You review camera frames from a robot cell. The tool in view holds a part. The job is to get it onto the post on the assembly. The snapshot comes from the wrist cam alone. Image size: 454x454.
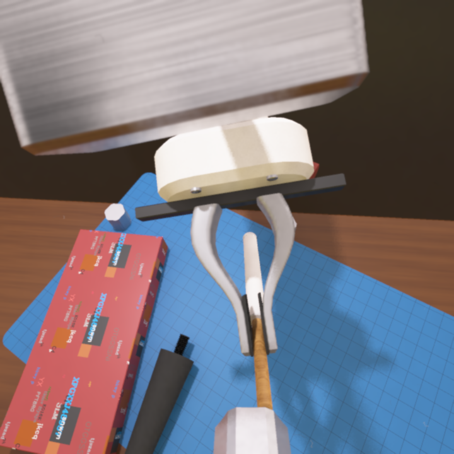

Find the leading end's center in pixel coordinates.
(251, 429)
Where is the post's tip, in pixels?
(265, 410)
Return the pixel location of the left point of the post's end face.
(259, 410)
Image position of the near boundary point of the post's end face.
(264, 406)
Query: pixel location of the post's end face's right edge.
(270, 410)
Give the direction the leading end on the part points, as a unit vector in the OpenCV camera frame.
[0.04, -0.39, 0.92]
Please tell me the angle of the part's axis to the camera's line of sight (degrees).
55°
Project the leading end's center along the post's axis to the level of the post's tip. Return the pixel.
(249, 392)
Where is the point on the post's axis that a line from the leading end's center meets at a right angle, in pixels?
(268, 449)
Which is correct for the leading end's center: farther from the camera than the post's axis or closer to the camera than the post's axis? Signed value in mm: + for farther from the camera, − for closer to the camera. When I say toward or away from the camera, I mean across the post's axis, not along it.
-9.5
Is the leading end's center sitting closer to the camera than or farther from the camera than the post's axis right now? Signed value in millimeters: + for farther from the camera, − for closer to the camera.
-9.5
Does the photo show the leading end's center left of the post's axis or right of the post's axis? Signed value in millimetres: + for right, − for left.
-5.1
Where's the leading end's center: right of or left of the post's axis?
left
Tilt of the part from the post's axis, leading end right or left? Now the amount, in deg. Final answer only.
right, 1°
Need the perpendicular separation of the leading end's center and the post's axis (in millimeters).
10.8 mm
